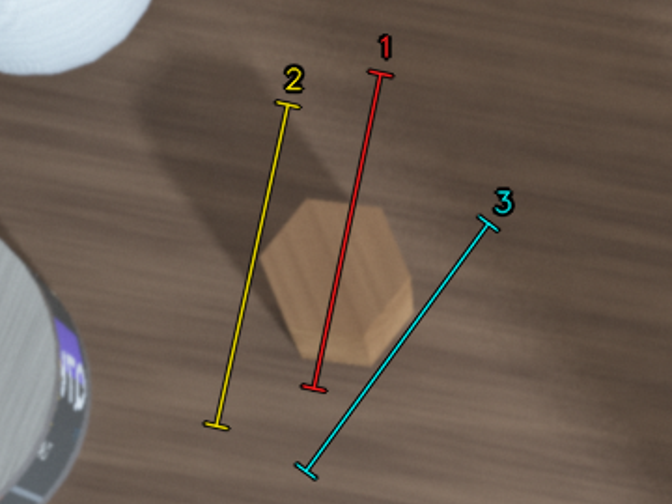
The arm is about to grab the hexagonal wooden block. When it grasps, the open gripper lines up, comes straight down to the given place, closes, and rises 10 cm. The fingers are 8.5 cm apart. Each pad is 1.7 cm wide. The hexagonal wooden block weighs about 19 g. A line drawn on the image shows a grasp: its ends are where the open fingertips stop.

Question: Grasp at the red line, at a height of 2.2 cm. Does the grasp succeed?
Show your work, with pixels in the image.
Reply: Open fingertips: (313, 388) and (380, 73)
Way in: clear.
The fingers overlap it by 1.4 cm from their tips.
Width at the pads: 3.1 cm
Once gripped, the pads press on it head-on.
Weight: about 19 g
Center of mass: (340, 286), 0.1 cm horizontally from the middle of where it's gripped
The pads can hold that.
Answer: Yes.
